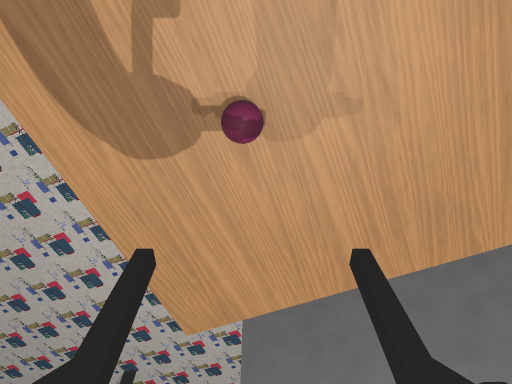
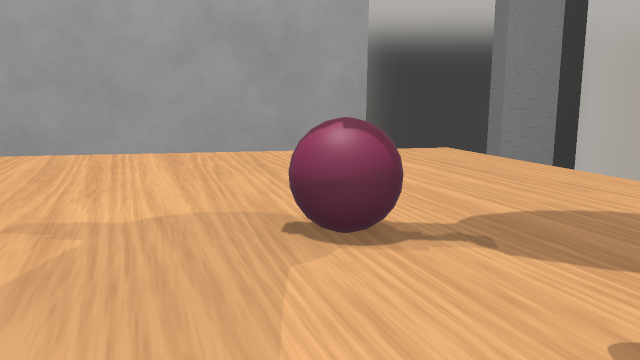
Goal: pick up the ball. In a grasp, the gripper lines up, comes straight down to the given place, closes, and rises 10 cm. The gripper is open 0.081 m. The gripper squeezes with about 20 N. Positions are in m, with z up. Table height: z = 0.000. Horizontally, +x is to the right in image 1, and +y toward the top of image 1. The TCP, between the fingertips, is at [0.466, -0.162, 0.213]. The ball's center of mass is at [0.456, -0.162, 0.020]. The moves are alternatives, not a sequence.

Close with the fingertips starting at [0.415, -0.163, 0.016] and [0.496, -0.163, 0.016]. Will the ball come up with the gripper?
Yes.

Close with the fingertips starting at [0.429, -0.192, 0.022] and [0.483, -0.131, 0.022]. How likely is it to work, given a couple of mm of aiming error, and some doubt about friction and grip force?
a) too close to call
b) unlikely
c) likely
c

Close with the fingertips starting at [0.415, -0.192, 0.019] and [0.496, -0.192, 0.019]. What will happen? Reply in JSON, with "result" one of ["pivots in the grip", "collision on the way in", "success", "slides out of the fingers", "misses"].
{"result": "misses"}

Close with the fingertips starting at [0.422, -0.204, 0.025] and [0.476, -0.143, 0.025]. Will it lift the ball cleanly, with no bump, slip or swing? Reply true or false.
true

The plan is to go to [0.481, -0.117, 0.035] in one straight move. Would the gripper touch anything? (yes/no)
no
